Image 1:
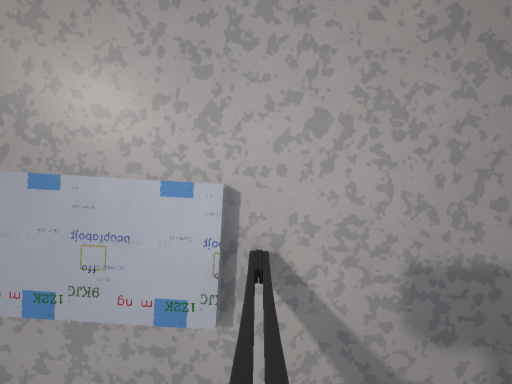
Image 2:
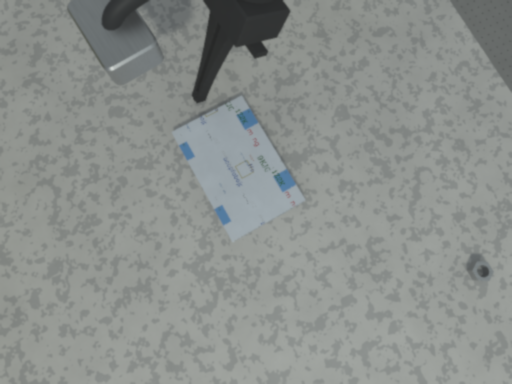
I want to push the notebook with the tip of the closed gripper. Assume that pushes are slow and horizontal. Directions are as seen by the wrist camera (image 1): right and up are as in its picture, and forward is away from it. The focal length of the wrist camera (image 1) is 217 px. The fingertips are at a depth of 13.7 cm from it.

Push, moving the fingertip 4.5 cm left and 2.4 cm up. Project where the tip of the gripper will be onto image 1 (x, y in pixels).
[187, 218]

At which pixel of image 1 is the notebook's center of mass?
[112, 247]

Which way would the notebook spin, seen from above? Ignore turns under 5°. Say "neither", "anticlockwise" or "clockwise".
anticlockwise

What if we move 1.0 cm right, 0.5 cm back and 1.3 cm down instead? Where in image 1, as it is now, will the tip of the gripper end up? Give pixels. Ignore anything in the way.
[275, 280]

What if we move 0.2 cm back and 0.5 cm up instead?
[258, 249]

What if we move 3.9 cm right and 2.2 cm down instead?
[321, 290]
